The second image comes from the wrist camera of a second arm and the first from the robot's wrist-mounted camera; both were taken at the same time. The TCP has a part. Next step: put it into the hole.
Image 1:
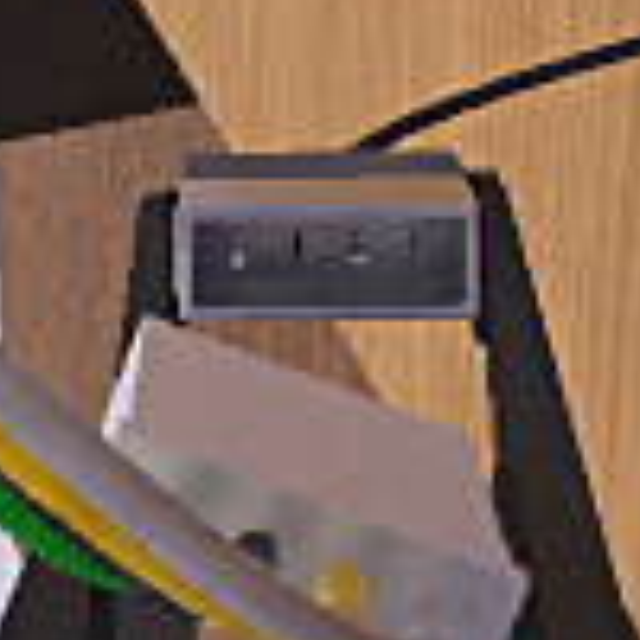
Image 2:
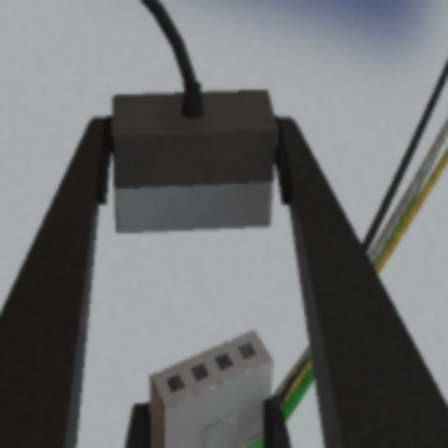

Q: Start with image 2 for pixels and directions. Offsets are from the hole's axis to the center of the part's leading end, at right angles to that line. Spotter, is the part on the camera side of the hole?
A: No
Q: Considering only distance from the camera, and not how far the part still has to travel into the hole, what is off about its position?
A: It is too far from the camera
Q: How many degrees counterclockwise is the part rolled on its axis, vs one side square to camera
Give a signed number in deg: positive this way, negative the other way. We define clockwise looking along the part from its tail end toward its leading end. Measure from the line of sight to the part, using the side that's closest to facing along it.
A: -29
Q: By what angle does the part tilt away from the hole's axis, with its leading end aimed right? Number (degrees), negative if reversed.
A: 0
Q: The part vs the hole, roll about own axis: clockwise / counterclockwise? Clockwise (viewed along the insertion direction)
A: Clockwise
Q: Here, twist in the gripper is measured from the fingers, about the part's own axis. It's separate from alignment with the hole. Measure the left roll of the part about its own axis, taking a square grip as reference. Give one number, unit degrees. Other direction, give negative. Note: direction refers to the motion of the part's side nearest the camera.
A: -22
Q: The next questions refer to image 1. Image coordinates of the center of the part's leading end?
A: [289, 425]
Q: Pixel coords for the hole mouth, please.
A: [329, 263]
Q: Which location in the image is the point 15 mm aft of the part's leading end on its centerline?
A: [294, 499]
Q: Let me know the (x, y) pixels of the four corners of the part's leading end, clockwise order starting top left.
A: [144, 312], [473, 436], [433, 537], [105, 413]
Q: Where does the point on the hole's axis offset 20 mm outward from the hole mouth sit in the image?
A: [338, 324]
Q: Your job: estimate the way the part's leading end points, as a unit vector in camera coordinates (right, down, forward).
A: [0.01, -0.07, 1.00]
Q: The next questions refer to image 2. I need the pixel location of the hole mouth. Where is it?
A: [191, 208]
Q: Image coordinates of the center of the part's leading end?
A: [211, 366]
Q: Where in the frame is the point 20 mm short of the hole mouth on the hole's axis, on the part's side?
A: [191, 280]
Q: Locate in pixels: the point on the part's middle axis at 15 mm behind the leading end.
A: [210, 410]
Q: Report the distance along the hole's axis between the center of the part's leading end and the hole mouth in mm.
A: 48.4 mm
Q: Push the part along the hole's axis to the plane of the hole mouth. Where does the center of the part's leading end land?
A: [216, 203]
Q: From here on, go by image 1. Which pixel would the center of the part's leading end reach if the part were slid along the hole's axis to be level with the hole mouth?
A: [278, 255]
